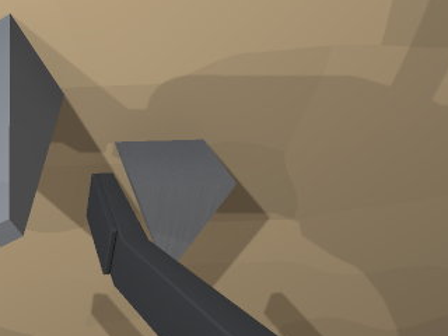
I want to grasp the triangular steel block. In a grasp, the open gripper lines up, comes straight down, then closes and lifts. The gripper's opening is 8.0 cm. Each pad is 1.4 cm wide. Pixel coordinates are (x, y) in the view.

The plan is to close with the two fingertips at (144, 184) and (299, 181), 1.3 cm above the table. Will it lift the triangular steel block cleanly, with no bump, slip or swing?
No.
